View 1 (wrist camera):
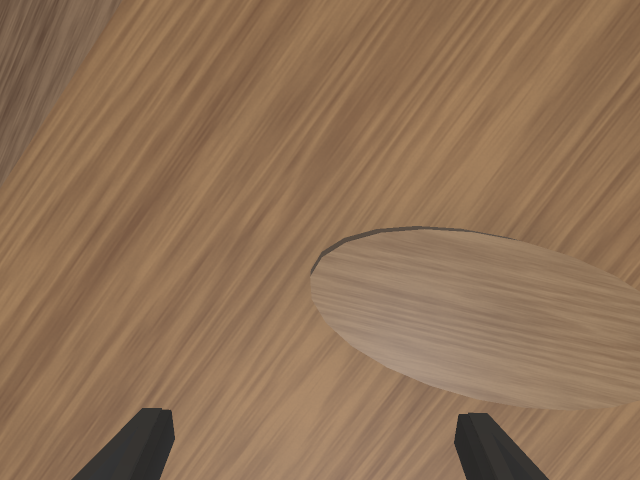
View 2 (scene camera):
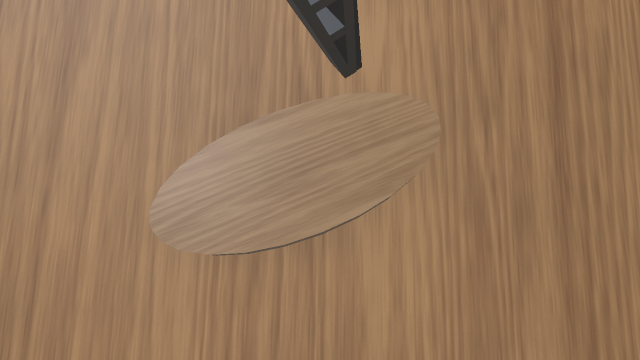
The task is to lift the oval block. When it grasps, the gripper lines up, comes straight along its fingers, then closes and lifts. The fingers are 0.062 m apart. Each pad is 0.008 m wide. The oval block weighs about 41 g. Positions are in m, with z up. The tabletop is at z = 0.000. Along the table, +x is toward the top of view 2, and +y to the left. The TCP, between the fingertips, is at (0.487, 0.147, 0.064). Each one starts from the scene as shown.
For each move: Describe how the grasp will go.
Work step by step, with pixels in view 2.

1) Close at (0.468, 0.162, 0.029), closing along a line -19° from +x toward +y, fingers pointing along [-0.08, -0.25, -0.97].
Open fingertips: (348, 177) and (396, 34)
Their height above the table: 0.029 m
Way in: clear.
Between the pads: nothing. They close 0.016 m short of it.
Answer: The fingers miss it, and close on air.

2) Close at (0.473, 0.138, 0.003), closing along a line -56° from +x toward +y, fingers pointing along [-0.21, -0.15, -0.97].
Open fingertips: (363, 152) and (474, 78)
Their height above the table: 0.003 m
Way in: a finger hits the oval block at (352, 136).
Answer: A finger hits the oval block on the way in.

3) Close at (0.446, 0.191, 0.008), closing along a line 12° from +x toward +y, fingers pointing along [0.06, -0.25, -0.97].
Open fingertips: (286, 103) and (316, 242)
Their height above the table: 0.008 m
Way in: clear.
The fingers overlap it by 0.005 m from their tips.
Width at the pads: 0.055 m
Once gripped, the pads press on it about 5° from head-on.
Weight: about 41 g
Center of mass: (299, 173)
The pads can hold that.
Answer: It's held firmly, and lifts cleanly.

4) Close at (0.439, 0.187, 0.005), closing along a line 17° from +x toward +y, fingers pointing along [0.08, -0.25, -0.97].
Open fingertips: (288, 121) and (330, 258)
Their height above the table: 0.005 m
Way in: a finger hits the oval block at (272, 115).
Answer: A finger hits the oval block on the way in.

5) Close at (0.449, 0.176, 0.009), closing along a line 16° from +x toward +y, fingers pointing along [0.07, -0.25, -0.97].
Open fingertips: (314, 97) and (356, 234)
Their height above the table: 0.009 m
Way in: clear.
The fingers overlap it by 0.004 m from their tips.
Width at the pads: 0.053 m
Once gripped, the pads press on it head-on.
Weight: about 41 g
Center of mass: (299, 173)
The pads can hold that.
Answer: It's held firmly, and lifts cleanly.

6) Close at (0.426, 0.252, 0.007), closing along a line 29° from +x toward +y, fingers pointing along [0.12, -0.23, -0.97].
Open fingertips: (122, 154) and (185, 284)
Their height above the table: 0.007 m
Way in: clear.
The fingers overlap it by 0.006 m from their tips.
They only catch its edge, so the first finger pushes it aside.
Answer: A finger catches its edge, and pushes it aside.
